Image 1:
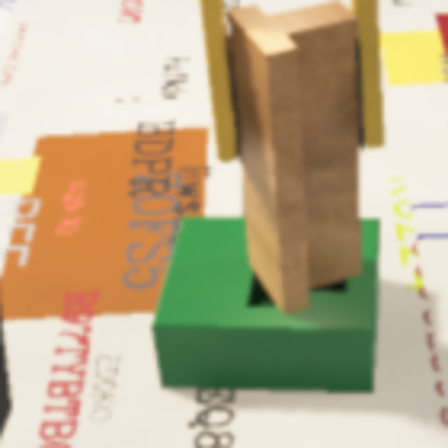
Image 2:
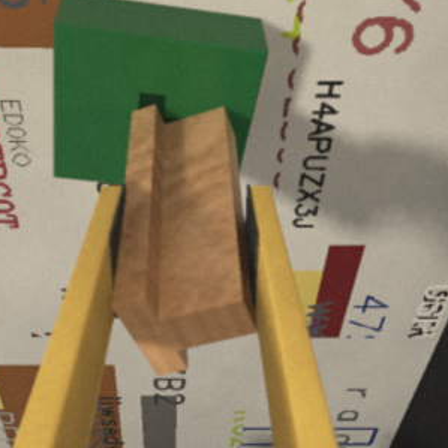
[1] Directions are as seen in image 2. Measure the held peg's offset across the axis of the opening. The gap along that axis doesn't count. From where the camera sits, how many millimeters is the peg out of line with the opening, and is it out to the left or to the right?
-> 2.5 mm, to the right

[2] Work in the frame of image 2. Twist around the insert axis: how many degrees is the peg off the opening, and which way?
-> 28°, counterclockwise

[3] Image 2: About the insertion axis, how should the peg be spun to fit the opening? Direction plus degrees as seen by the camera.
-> CW 28°
